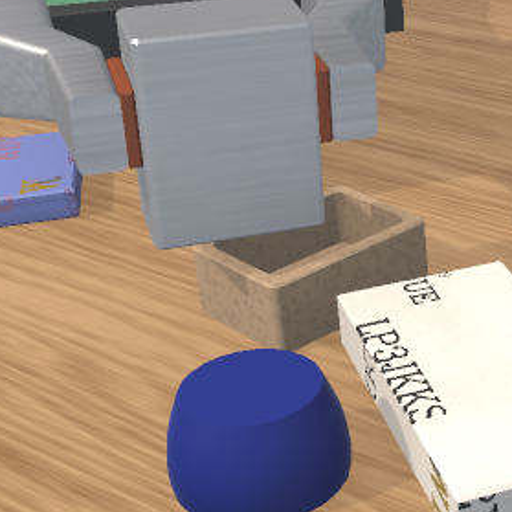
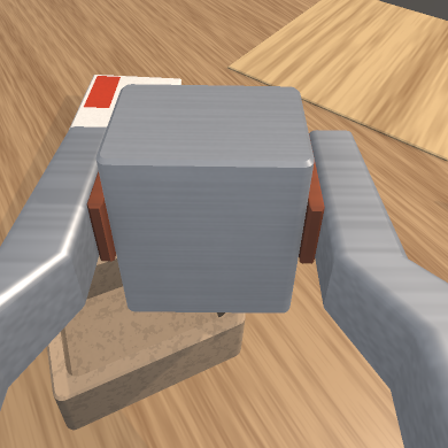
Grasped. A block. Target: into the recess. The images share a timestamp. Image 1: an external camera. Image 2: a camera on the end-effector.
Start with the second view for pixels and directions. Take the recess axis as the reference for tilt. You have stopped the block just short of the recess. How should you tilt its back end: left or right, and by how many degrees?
Right, 2.1°

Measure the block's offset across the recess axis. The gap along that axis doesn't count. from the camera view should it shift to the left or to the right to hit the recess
to the left

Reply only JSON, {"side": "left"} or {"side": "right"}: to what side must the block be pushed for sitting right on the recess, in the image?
{"side": "left"}

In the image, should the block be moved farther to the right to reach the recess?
No

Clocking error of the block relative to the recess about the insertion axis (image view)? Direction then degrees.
CW 24.8 deg
